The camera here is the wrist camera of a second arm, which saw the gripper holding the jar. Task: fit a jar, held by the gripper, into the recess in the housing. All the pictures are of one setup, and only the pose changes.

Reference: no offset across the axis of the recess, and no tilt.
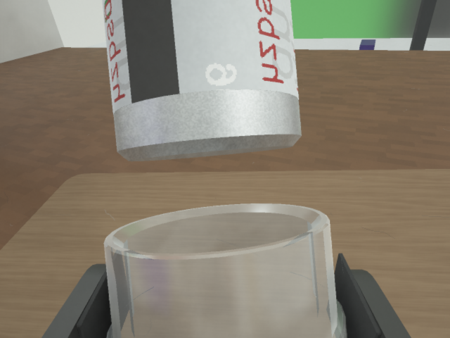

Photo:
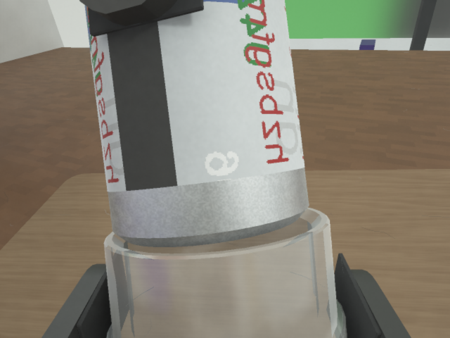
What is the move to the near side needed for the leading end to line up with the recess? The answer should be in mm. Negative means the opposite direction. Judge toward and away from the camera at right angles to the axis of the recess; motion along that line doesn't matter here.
-4.2
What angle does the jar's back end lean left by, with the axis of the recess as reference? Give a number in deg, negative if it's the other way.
+2
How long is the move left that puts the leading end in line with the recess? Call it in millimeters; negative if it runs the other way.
-1.0
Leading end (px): [213, 221]
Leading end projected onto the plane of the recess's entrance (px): [213, 225]
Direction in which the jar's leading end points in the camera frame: [0.12, 0.99, 0.00]

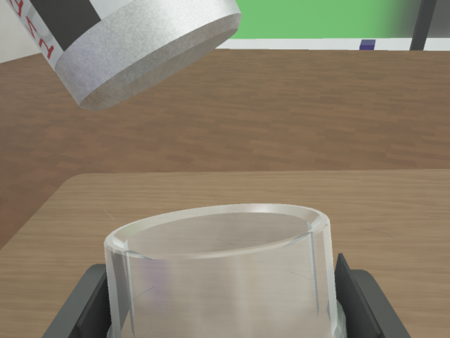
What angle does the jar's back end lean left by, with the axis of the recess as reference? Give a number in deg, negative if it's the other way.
+25
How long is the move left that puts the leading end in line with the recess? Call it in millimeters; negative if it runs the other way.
-8.2
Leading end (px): [167, 71]
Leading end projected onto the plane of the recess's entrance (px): [181, 224]
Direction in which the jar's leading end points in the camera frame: [0.48, 0.83, 0.28]

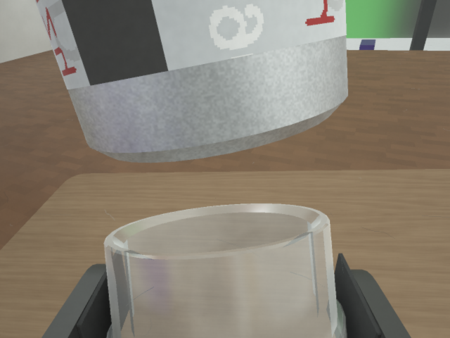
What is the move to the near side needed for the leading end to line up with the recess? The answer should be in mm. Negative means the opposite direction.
-17.9
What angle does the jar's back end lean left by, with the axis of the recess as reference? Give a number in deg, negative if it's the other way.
+6
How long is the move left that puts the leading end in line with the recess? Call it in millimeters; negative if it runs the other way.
+1.8
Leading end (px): [218, 121]
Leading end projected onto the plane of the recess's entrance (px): [228, 241]
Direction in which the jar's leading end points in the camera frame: [0.18, 0.92, 0.35]

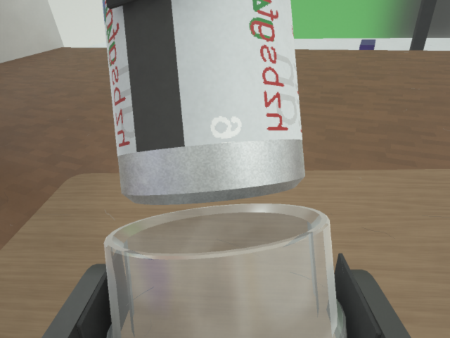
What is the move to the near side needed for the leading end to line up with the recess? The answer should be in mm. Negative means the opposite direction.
0.0
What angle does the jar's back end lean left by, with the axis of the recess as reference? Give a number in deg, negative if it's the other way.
0
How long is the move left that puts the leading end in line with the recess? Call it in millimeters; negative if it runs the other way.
0.0
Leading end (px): [215, 191]
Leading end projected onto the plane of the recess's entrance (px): [217, 221]
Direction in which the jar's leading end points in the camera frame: [0.09, 1.00, 0.02]

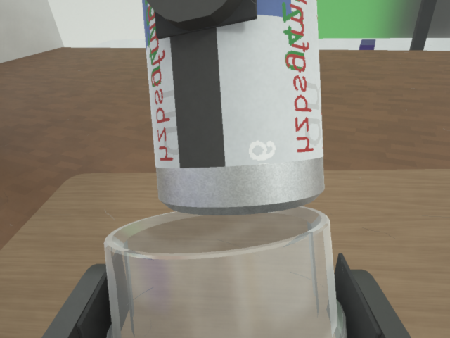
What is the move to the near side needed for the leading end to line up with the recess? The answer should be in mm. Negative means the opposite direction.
+6.8
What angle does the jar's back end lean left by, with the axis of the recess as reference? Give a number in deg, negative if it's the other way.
-1
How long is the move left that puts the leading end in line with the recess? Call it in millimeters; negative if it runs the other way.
+6.0
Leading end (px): [240, 198]
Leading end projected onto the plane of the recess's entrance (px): [242, 213]
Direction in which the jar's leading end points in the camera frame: [0.07, 1.00, 0.07]

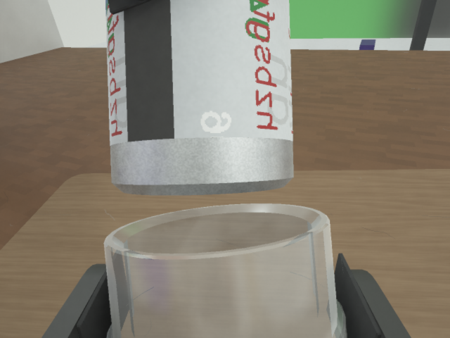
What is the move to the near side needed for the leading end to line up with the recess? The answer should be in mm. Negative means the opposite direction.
+1.0
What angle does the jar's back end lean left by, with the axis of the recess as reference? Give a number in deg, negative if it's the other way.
-4
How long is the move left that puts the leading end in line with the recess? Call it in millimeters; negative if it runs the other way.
-2.2
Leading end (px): [204, 187]
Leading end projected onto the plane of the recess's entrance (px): [208, 221]
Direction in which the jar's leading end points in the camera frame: [0.03, 1.00, 0.01]
